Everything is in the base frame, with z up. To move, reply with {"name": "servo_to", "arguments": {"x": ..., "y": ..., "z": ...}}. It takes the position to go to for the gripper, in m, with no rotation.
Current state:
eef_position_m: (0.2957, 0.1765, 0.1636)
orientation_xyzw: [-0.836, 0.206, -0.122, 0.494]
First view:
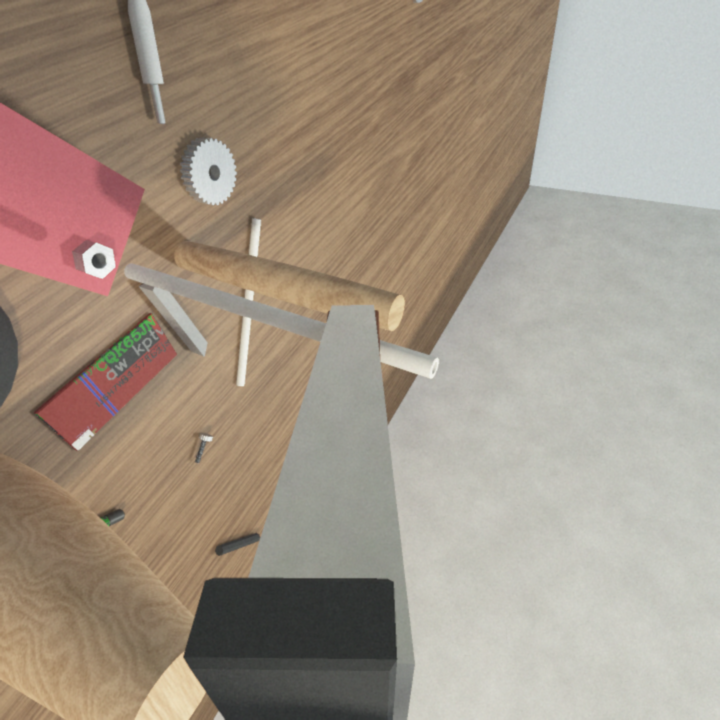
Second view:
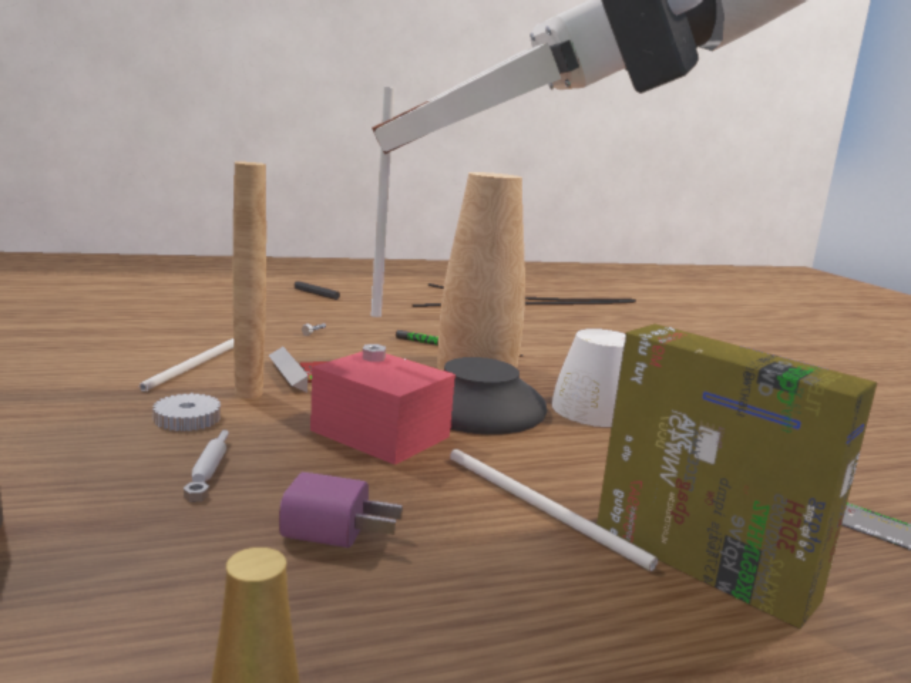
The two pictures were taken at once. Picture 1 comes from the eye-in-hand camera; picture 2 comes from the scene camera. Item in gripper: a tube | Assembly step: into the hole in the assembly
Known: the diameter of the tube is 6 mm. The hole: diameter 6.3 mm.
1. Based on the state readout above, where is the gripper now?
(0.2957, 0.1765, 0.1636)
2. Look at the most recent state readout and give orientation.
[-0.836, 0.206, -0.122, 0.494]
